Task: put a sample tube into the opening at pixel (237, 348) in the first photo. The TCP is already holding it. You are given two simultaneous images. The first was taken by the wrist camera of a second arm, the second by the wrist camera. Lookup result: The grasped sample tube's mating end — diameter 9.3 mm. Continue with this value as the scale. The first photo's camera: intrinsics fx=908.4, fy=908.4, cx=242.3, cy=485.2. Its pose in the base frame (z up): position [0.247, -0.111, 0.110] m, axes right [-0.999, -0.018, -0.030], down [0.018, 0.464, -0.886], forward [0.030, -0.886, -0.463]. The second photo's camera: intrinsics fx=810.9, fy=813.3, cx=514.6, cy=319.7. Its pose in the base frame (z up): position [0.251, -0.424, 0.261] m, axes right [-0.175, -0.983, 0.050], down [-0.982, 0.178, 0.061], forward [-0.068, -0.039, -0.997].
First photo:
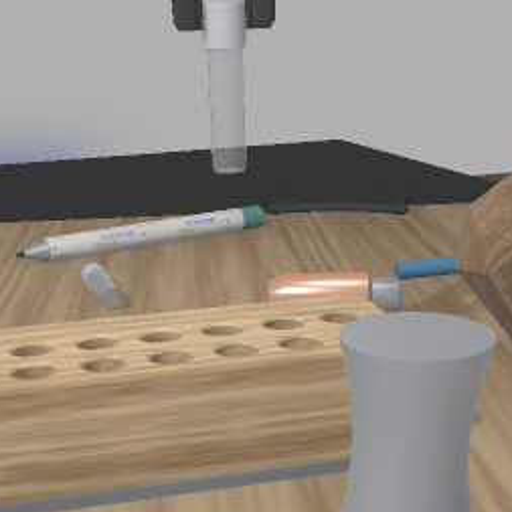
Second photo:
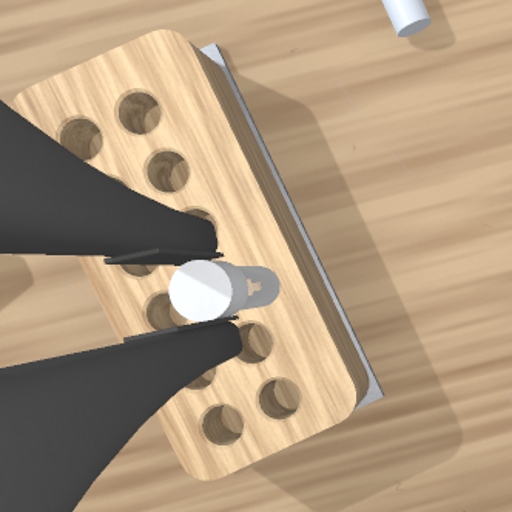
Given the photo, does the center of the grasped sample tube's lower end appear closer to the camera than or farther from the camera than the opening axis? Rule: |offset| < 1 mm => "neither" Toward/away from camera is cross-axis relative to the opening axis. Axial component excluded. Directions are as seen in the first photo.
Farther
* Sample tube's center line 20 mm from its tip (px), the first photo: (226, 92)
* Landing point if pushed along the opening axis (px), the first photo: (234, 307)
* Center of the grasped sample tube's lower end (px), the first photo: (229, 170)
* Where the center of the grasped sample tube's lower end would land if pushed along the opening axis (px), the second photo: (297, 283)
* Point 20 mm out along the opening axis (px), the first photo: (234, 272)
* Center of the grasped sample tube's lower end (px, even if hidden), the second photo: (260, 286)
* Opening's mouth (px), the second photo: (166, 313)
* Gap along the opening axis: 38.9 mm
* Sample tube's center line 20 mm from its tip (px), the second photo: (235, 288)
